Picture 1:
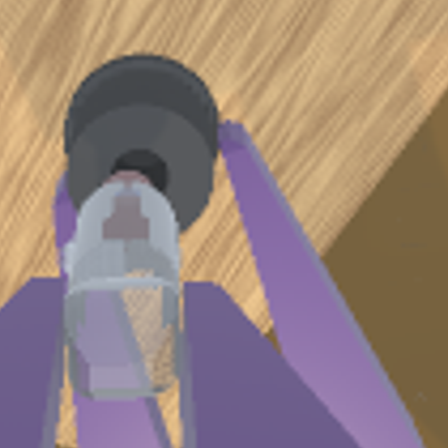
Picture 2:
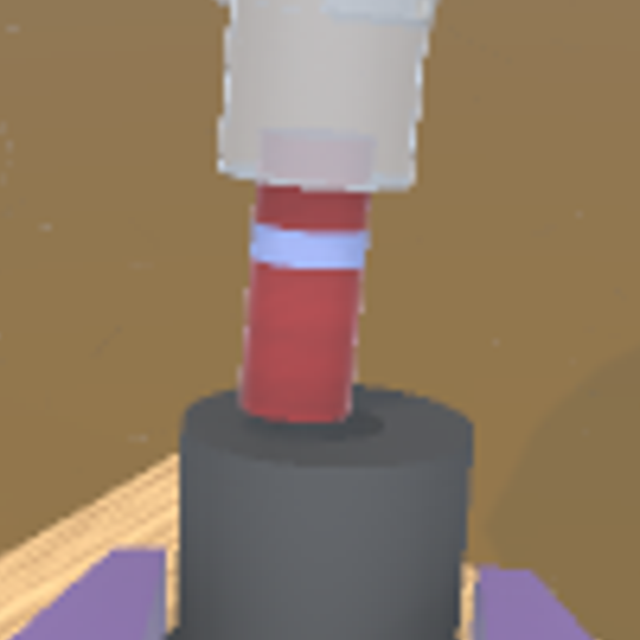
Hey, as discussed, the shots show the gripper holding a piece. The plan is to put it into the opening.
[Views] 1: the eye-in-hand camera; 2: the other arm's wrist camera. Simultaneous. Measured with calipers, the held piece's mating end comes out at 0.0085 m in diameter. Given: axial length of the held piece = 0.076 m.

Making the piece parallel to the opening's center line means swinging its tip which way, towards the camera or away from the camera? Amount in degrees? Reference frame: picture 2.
Away, 4°

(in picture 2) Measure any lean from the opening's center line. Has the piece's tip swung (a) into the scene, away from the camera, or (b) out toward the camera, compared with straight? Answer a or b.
b

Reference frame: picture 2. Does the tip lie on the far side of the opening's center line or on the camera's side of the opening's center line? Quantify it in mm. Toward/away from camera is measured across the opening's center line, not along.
Camera's side, 2.0 mm

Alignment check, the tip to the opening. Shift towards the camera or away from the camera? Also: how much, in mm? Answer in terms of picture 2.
Away, 2.0 mm

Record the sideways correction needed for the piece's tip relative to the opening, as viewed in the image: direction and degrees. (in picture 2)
Right, 2°

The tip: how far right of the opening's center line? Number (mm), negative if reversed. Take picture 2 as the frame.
-2.6

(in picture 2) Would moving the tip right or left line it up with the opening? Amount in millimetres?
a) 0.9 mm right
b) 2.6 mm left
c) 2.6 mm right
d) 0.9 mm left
c

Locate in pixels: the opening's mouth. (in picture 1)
(139, 176)

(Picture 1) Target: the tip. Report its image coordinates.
(127, 197)

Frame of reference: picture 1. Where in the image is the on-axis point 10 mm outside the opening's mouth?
(138, 199)

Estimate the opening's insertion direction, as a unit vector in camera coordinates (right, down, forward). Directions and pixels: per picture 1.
[0.08, -0.45, 0.89]

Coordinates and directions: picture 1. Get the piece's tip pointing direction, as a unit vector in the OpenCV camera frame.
[0.06, -0.37, 0.92]

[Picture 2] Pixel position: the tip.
(294, 409)

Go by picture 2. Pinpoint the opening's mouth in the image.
(327, 423)

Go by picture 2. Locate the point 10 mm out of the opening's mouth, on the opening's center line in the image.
(334, 294)

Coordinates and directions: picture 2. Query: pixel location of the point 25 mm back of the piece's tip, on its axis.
(323, 68)

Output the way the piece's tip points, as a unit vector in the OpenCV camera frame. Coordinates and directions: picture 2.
[-0.07, 0.93, 0.35]

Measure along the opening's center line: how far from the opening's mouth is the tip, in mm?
1.5 mm

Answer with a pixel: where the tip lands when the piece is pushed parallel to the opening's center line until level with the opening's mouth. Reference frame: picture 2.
(293, 429)

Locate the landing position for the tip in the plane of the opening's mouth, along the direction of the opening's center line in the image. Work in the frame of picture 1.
(127, 193)

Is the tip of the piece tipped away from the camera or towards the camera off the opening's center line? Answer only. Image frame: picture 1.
Away

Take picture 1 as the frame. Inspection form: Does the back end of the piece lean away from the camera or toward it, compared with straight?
The back end leans 5° toward the camera.
